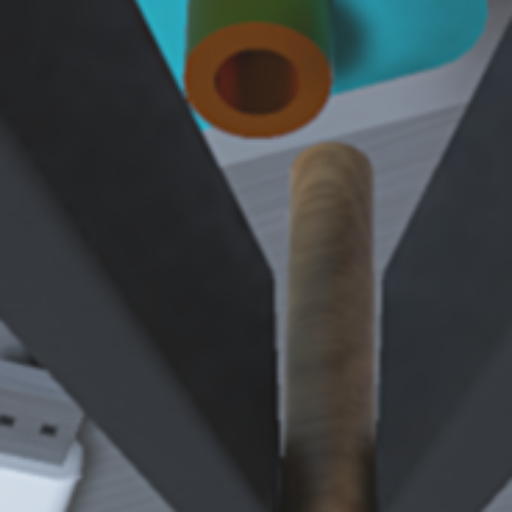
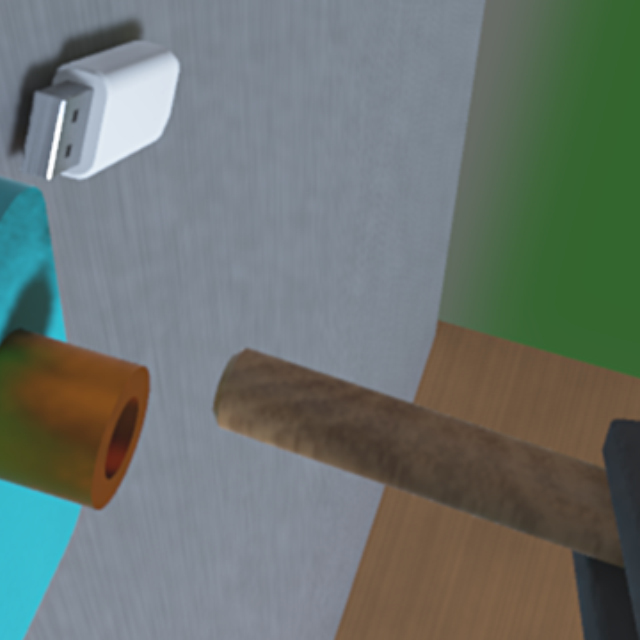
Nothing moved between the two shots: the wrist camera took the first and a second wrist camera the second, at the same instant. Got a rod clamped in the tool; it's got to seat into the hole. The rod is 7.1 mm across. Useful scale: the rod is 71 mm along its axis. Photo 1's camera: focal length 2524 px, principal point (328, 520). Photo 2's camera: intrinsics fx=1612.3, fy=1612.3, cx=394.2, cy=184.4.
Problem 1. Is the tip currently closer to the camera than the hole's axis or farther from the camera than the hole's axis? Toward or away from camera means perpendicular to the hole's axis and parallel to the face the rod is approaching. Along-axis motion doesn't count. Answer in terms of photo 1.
farther
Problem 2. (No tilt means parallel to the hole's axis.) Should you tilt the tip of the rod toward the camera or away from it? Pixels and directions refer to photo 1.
toward
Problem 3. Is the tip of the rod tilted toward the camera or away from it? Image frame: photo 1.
away
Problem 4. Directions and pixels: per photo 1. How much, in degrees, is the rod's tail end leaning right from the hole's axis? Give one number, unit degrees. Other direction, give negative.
0
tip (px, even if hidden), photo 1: (332, 169)
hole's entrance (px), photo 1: (257, 82)
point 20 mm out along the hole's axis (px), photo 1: (252, 244)
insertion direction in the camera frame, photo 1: [0.00, -0.76, 0.65]
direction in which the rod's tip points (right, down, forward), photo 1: [0.01, -0.73, 0.69]
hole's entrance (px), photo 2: (121, 437)
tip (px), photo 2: (225, 384)
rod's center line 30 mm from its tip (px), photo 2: (568, 501)
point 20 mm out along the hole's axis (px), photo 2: (345, 506)
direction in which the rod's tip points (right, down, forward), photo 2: [-0.94, -0.30, 0.16]
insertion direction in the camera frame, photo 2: [-0.96, -0.27, 0.12]
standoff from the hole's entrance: 7.5 mm
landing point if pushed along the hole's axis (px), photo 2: (141, 359)
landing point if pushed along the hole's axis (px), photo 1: (332, 110)
